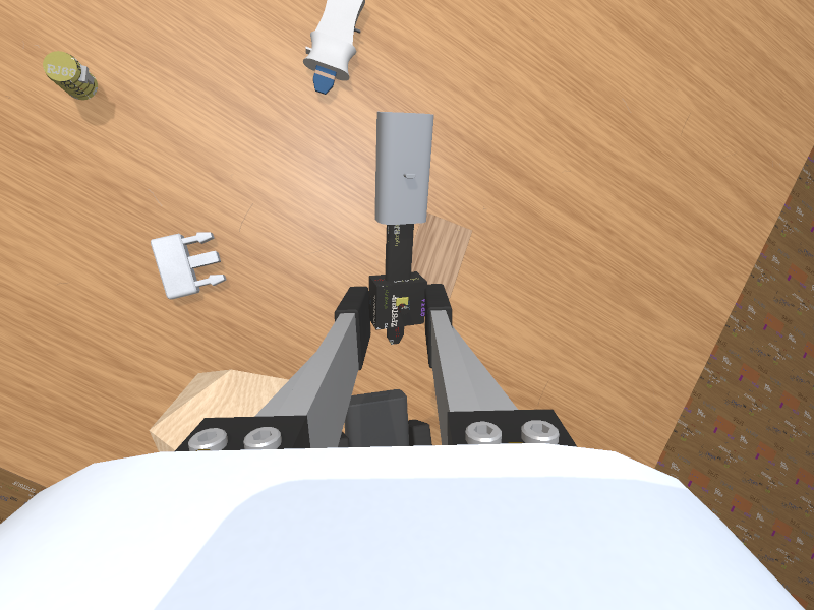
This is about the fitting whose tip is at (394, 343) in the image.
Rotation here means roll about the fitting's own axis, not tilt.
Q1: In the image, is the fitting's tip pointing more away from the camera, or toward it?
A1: Away
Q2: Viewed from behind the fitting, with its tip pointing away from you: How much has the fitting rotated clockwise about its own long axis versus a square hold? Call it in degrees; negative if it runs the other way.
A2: -21
